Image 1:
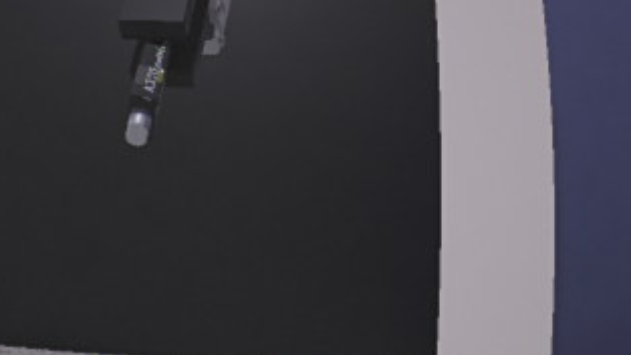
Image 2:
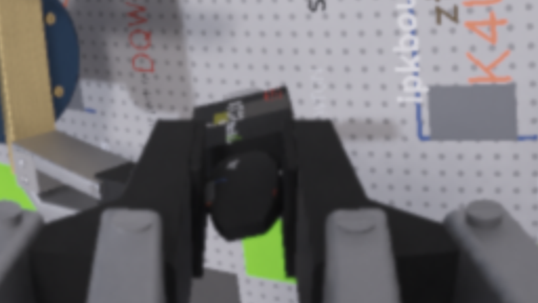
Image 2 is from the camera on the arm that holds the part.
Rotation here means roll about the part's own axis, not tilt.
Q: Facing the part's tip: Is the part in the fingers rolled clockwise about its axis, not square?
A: Yes
